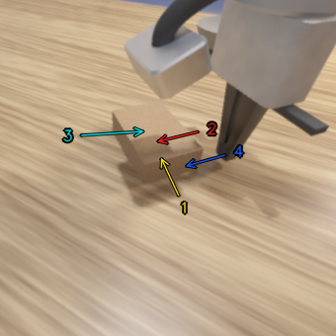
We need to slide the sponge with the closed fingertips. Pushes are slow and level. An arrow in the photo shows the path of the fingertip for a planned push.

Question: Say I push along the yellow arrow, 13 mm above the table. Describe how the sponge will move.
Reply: It slides along with almost no turn.
